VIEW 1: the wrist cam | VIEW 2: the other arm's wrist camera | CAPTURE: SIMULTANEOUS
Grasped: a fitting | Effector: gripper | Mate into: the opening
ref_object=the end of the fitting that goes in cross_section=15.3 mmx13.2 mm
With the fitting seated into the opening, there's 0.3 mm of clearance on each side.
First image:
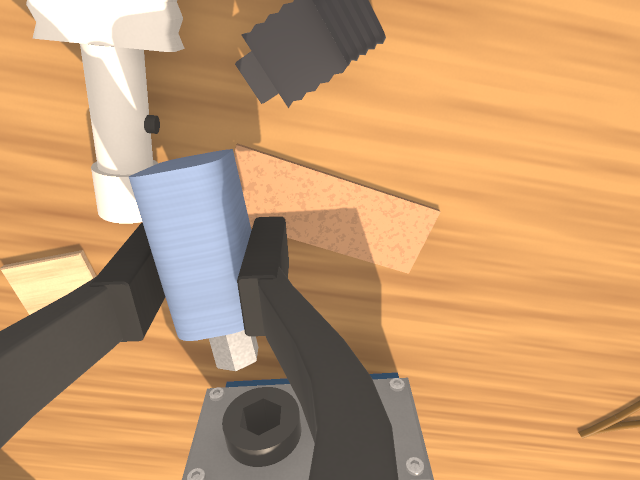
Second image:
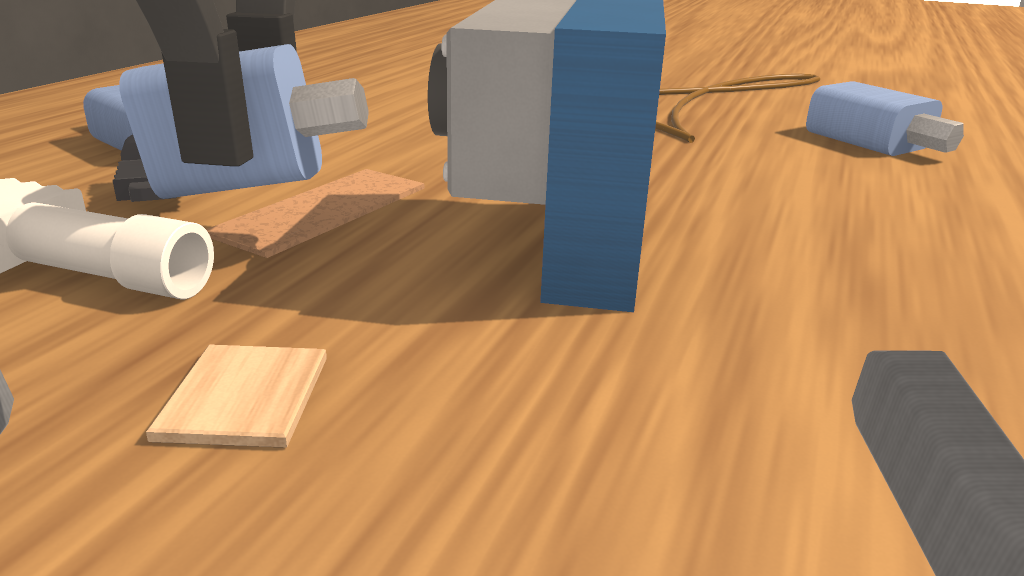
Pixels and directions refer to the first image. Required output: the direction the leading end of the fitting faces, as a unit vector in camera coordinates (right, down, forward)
[0.17, 0.94, 0.30]
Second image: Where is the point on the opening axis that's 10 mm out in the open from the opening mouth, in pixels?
(407, 87)
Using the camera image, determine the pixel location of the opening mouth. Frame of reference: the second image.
(439, 90)
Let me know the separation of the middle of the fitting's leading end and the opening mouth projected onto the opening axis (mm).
22.9
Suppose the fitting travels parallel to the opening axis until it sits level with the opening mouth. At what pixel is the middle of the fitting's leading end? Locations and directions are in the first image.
(247, 407)
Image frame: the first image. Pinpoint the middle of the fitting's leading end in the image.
(238, 358)
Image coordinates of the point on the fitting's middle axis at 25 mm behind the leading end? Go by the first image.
(220, 291)
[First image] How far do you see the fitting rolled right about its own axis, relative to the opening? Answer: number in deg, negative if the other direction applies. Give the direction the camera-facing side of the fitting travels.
4
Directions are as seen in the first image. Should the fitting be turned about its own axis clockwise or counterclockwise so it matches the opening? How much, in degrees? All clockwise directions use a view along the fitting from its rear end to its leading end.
4° clockwise
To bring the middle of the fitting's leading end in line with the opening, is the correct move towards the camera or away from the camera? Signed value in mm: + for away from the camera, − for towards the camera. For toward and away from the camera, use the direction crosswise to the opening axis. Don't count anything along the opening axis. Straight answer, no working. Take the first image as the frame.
-5.6
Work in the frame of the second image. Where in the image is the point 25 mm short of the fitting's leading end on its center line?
(282, 114)
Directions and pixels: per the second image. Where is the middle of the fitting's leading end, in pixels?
(361, 103)
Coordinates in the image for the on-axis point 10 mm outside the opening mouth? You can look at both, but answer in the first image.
(257, 395)
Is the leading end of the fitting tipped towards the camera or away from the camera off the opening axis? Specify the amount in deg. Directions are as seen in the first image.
12° towards
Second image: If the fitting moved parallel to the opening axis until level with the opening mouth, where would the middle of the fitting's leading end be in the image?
(435, 108)
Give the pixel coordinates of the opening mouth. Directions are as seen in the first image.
(261, 416)
